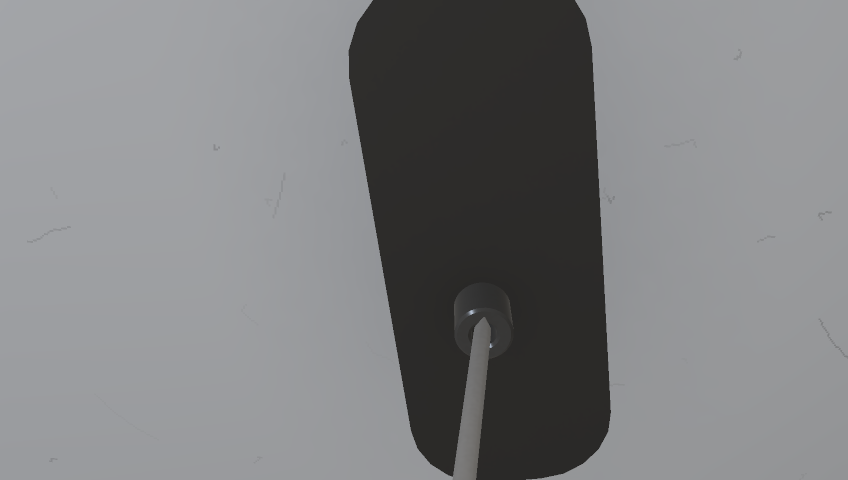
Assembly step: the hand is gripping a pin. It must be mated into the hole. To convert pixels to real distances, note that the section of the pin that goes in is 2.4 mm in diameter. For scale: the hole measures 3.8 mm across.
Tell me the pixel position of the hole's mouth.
(484, 335)
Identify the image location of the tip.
(484, 318)
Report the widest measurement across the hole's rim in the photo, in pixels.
26 px
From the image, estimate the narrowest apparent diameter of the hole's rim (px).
23 px
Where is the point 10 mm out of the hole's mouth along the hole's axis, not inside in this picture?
(486, 373)
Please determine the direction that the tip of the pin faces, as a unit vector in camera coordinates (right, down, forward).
[0.13, -0.38, 0.91]
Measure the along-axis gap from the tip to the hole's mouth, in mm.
0.2 mm
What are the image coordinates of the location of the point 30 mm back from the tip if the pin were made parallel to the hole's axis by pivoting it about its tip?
(494, 455)
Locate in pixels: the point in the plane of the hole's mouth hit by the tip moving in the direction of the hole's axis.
(484, 317)
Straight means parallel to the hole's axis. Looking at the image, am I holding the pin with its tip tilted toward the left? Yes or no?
No
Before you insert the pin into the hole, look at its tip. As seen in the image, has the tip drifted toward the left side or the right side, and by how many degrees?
The right side, 5 degrees
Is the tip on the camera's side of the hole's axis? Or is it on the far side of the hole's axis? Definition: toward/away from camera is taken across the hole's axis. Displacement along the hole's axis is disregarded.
Camera's side
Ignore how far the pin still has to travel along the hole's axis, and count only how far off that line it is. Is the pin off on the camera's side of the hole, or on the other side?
the camera's side
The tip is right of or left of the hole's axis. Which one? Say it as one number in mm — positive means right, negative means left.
0.2
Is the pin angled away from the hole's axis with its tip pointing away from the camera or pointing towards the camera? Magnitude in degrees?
Away, 1°
